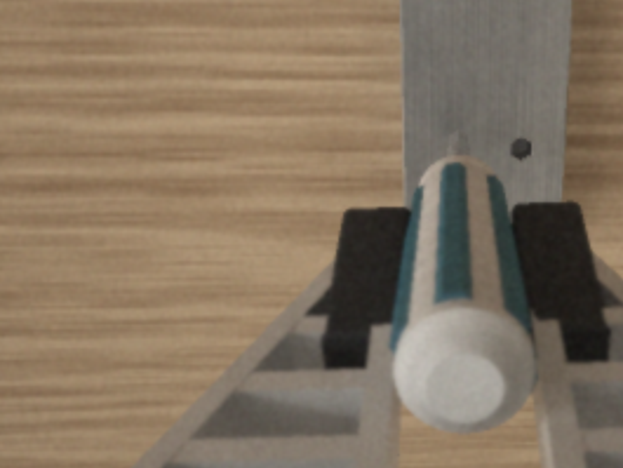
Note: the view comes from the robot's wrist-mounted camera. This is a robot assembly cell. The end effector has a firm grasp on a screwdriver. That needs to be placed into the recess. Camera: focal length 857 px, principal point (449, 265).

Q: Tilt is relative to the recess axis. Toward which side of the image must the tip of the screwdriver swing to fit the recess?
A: Left
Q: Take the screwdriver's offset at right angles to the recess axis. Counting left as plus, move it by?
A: -13 mm
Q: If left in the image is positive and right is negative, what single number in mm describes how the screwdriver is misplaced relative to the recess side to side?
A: +13 mm
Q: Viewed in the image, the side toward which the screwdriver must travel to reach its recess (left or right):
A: Right
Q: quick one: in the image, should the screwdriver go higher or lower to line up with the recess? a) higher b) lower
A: b
